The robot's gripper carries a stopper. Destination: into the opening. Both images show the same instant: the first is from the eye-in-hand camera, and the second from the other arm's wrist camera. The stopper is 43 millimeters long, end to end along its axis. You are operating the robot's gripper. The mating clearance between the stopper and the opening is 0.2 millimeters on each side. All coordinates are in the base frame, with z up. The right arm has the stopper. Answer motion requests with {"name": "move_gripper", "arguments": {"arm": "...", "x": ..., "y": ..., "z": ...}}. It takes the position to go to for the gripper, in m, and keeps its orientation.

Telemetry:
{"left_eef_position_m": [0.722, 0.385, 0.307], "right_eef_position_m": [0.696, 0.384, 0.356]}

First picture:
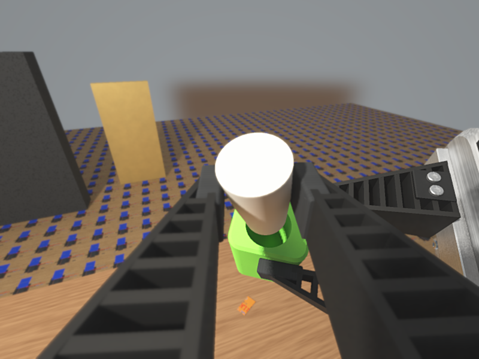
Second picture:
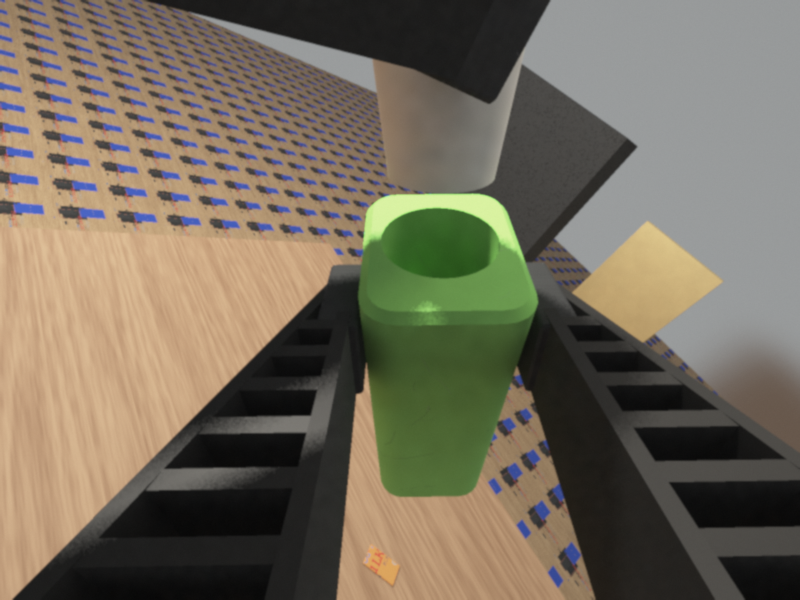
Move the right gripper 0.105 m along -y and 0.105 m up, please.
{"name": "move_gripper", "arguments": {"arm": "right", "x": 0.696, "y": 0.279, "z": 0.461}}
